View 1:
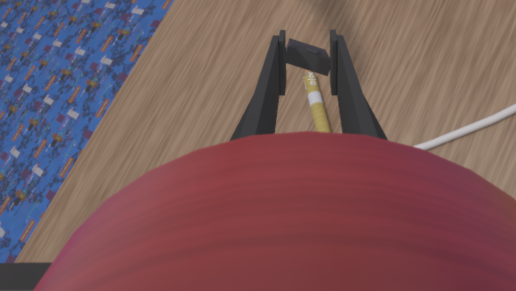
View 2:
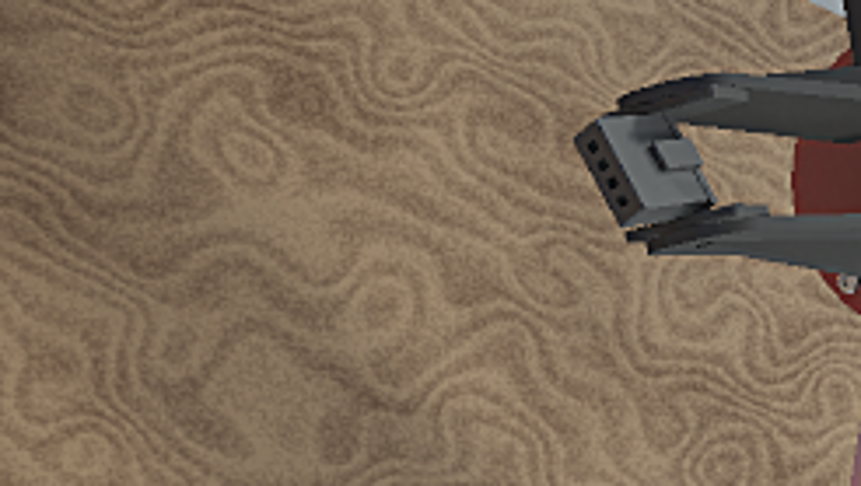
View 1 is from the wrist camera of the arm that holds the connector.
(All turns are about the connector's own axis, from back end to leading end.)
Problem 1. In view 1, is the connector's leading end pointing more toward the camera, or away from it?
Away
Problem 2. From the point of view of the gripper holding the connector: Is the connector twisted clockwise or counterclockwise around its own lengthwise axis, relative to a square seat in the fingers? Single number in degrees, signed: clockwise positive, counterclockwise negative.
19
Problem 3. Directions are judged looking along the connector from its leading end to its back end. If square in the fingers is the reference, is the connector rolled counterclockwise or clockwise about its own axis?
Counterclockwise
